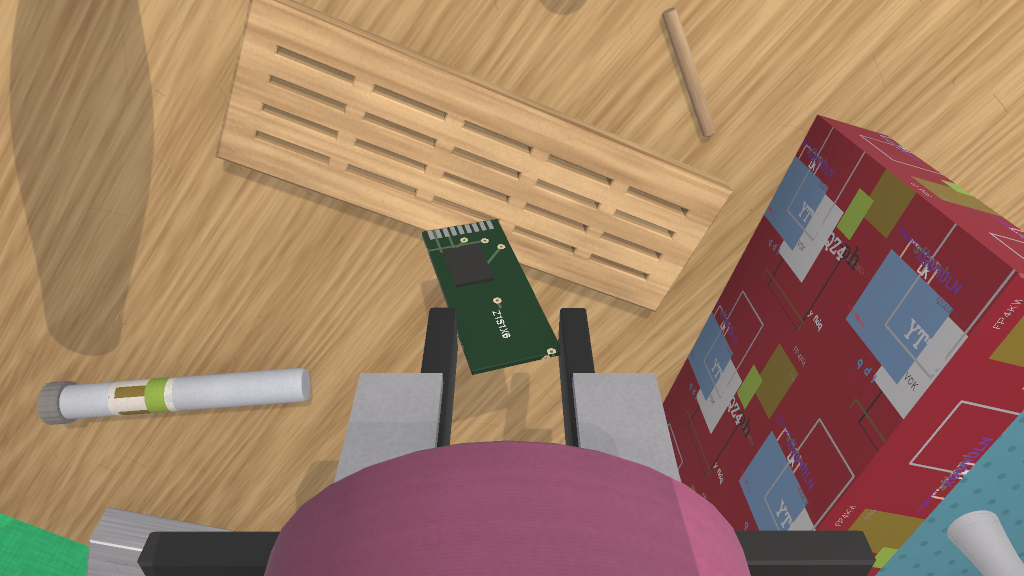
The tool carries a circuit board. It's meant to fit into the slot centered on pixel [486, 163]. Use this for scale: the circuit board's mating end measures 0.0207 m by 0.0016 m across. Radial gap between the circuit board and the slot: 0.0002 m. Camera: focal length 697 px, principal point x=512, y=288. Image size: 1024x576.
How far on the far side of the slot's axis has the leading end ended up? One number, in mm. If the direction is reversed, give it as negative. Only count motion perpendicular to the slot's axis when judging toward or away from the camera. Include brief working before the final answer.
Leading end at x=459, y=227, slot at x=486, y=163
Gap along the axis ≈ 29.2 mm
Pushed straight in, it lands at x=461, y=182
Its miss has a component of 18.8 px away from the camera
Scale that way ≈ 3.12 px/mm
Offset = 18.8 / 3.12 = 6.0 mm
=> 6.0

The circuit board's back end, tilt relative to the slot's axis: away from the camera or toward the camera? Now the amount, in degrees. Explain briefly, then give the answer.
Leading end at x=459, y=227
30 mm back along its center line: x=492, y=303
If it were straight, that would be at x=457, y=287
The difference has a component of 19.6 px away from the camera
At about 3.6 px/mm, that's 19.6 / 3.6 = 5.4 mm
Its back end leans asin(5.4 / 30) = 10° that way, so its leading end points toward the camera
=> 10 degrees away

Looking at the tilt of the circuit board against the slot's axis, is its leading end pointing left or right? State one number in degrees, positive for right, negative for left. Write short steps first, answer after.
Leading end at x=459, y=227
30 mm back along its center line: x=492, y=303
If it were straight, that would be at x=457, y=287
The difference has a component of 35.2 px right
At about 4.3 px/mm, that's 35.2 / 4.3 = 8.2 mm
Its back end leans asin(8.2 / 30) = 16° that way, so its leading end points left
=> -16

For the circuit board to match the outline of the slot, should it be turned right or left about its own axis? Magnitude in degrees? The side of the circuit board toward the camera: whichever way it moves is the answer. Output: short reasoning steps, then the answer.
Across its leading end, its midline runs from x=421, y=233 to x=497, y=220
Matched to the slot, that would run from x=424, y=220 to x=493, y=233
So it's rolled about 23° left
=> 23 degrees right
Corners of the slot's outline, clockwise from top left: x=454, y=147, x=520, y=173, x=517, y=179, x=452, y=154
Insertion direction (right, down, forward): [-0.04, -0.54, 0.84]
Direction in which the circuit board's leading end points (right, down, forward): [-0.31, -0.66, 0.68]
